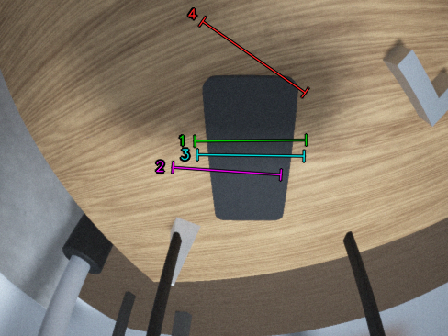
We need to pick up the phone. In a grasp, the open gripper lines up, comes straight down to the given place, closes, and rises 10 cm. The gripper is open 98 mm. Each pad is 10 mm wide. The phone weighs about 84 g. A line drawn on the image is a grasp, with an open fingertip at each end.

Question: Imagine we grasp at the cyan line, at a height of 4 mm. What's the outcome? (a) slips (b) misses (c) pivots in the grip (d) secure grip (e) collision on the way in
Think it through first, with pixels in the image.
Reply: Open fingertips: (197, 154) and (304, 156)
Way in: clear.
The fingers overlap it by 5 mm from their tips.
Width at the pads: 73 mm
Once gripped, the pads press on it head-on.
Weight: about 84 g
Center of mass: (249, 160), 5 mm horizontally from the middle of where it's gripped
The pads can hold that.
Answer: d
